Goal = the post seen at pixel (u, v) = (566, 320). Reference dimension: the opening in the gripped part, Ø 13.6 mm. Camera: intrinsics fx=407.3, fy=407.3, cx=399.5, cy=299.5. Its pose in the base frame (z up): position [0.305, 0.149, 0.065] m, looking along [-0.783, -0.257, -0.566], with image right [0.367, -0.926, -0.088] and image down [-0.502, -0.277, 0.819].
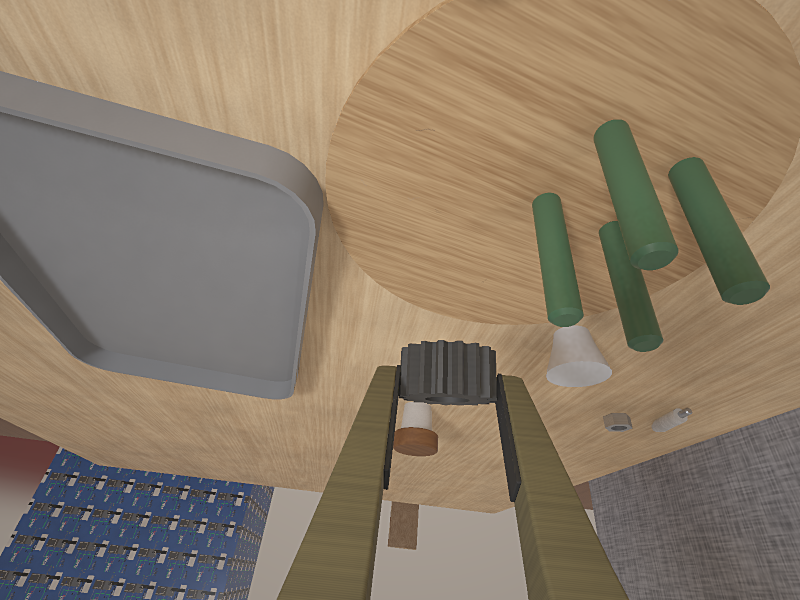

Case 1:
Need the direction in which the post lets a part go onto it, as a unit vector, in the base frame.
[0.00, 0.00, -1.00]

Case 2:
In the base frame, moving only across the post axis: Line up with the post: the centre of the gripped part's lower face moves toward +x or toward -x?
+x

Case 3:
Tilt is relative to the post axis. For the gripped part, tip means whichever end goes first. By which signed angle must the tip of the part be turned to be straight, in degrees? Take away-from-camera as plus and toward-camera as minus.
+14°

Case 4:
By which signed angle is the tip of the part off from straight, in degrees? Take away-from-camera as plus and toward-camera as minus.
-14°

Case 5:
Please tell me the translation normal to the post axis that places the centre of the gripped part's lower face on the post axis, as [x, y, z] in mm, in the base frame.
[15.2, -35.3, 0.0]

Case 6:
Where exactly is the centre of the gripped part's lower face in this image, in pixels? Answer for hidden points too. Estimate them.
(447, 352)

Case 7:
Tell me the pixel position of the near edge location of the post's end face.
(567, 314)

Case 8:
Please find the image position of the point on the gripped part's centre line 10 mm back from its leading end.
(447, 384)

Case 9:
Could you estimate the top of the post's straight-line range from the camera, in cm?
14.5 cm

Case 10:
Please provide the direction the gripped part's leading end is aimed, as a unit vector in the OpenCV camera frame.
[0.05, -0.94, 0.35]

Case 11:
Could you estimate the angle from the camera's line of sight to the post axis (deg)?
59°

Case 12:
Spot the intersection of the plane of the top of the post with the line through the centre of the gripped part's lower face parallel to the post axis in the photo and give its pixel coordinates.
(448, 313)
